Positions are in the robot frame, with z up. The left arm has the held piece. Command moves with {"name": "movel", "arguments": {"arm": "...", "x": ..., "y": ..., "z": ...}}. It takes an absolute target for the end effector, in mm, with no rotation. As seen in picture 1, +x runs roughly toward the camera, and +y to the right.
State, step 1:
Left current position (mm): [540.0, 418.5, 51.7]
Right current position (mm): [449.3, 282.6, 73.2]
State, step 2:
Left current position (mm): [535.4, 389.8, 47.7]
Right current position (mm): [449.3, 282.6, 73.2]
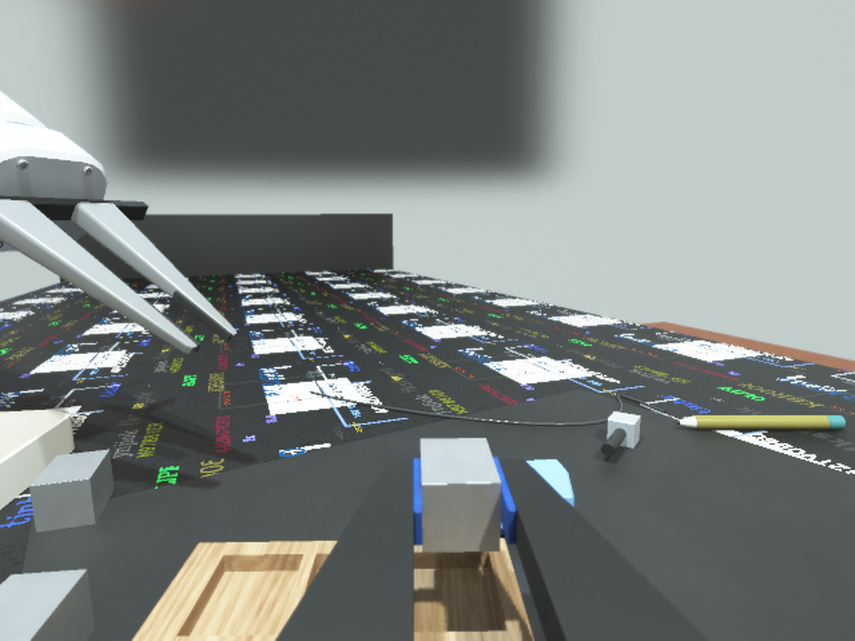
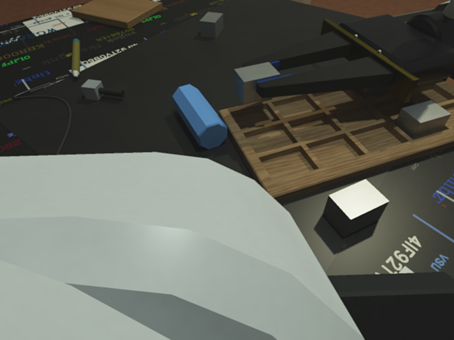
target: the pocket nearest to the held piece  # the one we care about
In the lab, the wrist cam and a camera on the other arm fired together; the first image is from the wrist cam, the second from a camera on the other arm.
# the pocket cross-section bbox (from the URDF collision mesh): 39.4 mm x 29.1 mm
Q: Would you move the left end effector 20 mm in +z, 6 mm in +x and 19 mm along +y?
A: {"name": "movel", "arguments": {"arm": "left", "x": 541.4, "y": 408.8, "z": 67.7}}
